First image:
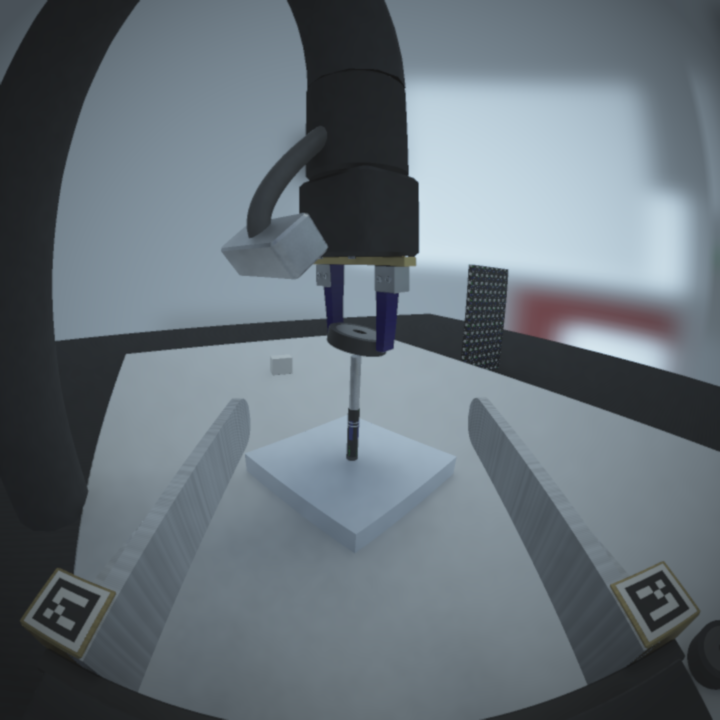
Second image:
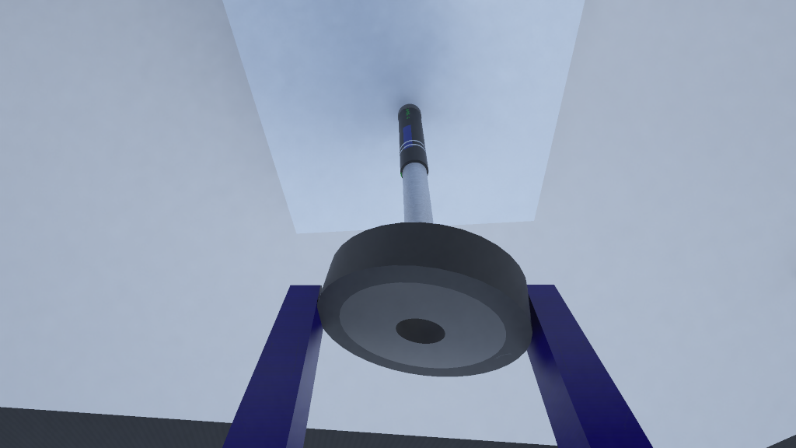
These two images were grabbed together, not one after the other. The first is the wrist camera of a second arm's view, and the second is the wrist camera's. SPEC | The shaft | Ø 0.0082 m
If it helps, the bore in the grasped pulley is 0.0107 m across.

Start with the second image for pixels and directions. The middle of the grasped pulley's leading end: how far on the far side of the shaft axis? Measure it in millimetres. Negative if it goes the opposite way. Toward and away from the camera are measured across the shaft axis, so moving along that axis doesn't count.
0
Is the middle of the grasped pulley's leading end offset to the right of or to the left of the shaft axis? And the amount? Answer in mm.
0 mm
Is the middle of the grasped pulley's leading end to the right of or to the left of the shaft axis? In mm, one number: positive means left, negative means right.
0
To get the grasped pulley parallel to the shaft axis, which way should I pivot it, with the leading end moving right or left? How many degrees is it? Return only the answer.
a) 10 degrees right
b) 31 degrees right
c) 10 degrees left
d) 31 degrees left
c
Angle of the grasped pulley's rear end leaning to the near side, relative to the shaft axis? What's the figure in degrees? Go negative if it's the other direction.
-5
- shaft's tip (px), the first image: [356, 356]
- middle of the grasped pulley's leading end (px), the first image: [356, 346]
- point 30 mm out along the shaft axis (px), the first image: [357, 316]
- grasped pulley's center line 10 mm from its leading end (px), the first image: [359, 333]
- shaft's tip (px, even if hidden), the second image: [422, 263]
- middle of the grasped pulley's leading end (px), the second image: [425, 288]
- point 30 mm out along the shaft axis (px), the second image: [432, 378]
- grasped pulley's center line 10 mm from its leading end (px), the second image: [420, 325]
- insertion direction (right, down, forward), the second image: [-0.01, -0.65, 0.76]
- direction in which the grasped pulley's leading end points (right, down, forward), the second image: [0.15, -0.71, 0.69]
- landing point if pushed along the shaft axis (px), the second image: [423, 264]
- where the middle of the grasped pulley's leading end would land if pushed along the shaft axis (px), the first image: [356, 356]
